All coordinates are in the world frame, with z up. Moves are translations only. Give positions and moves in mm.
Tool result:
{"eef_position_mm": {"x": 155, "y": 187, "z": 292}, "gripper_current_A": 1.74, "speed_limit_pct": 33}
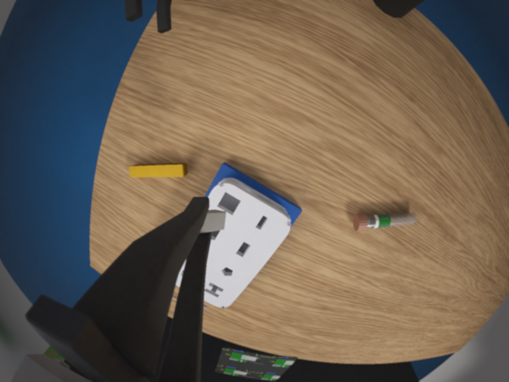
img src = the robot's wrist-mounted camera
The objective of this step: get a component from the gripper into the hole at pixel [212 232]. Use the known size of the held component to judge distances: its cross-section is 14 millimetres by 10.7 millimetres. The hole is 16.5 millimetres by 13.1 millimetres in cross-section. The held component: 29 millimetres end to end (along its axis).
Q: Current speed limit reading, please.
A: 33%
